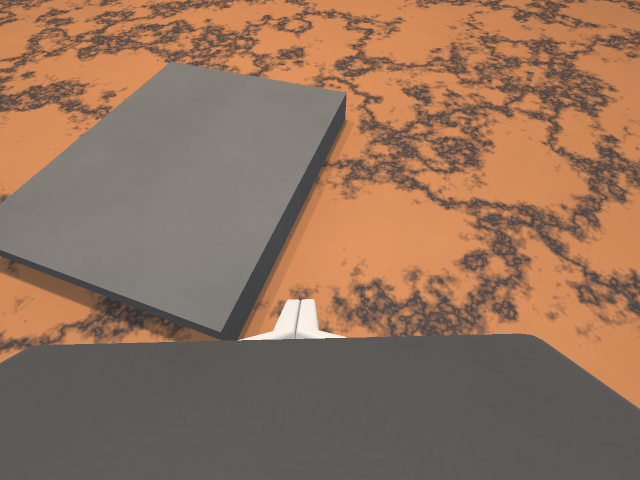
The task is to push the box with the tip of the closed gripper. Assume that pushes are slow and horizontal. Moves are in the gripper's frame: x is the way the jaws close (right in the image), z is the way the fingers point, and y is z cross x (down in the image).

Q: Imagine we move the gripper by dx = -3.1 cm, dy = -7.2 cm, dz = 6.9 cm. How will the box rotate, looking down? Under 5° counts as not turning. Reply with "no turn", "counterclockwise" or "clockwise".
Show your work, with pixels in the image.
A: The push goes from (301, 316) to (253, 159).
In the image, it goes mostly up.
The center of mass is at (194, 165).
The push's line passes right of the center of mass.
Pushing up, right of the center of mass, turns it counterclockwise.
Answer: counterclockwise
